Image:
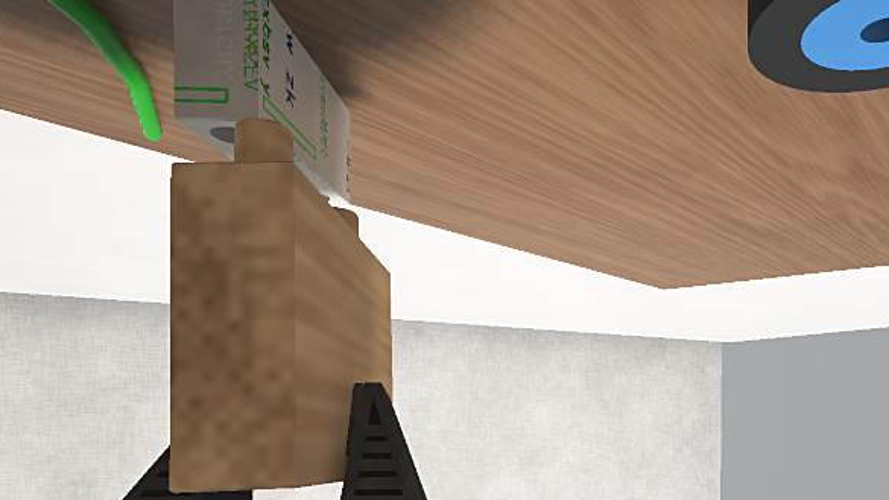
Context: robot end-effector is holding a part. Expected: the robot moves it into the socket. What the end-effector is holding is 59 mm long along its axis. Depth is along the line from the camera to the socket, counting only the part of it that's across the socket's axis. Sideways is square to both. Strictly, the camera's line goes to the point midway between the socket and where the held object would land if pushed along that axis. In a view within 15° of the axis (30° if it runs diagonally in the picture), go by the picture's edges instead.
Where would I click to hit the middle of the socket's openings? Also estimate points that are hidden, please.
[278, 170]
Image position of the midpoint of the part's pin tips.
[306, 177]
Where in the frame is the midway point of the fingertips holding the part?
[310, 389]
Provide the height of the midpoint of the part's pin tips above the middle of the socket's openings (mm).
7.2 mm
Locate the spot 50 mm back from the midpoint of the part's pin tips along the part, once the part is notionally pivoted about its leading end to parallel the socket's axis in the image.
[307, 432]
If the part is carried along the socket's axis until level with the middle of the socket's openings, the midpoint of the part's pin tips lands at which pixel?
[306, 140]
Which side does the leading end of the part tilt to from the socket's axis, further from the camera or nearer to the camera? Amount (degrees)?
Further, 5°
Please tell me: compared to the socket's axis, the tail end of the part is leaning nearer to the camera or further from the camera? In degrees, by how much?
Nearer, 5°
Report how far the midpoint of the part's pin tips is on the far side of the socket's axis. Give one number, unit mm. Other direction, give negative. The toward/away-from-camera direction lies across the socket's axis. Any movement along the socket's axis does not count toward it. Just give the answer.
-21.4
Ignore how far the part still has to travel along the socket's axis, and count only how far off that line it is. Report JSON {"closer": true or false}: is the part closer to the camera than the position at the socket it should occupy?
{"closer": true}
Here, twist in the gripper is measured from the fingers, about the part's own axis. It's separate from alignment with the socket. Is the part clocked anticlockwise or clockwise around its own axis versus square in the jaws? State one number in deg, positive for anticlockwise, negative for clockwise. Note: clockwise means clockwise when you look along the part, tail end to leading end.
0
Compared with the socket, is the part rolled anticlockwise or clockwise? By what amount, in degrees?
Clockwise, 1°
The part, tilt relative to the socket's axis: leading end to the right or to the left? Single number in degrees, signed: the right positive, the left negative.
0
